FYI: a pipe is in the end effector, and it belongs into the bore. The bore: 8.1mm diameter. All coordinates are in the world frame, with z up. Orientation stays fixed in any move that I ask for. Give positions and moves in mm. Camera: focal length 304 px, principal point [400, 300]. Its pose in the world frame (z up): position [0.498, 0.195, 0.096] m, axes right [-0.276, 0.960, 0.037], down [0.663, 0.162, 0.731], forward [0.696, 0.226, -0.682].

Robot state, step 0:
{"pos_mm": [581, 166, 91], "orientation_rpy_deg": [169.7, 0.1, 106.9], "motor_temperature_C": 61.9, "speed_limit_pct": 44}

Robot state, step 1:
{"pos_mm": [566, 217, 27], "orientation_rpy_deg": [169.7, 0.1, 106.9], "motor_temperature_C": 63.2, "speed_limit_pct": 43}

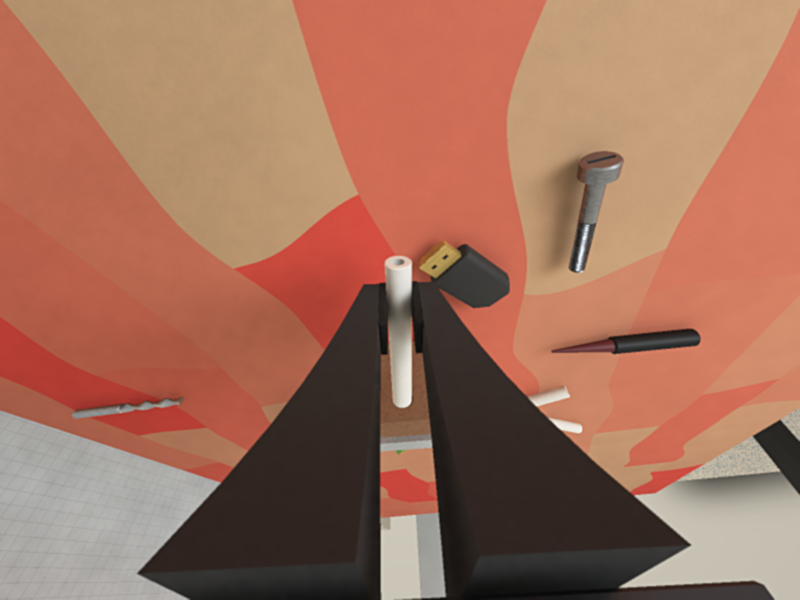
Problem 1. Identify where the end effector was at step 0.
[581, 166, 91]
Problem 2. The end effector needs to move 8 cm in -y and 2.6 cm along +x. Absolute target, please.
[592, 137, 27]
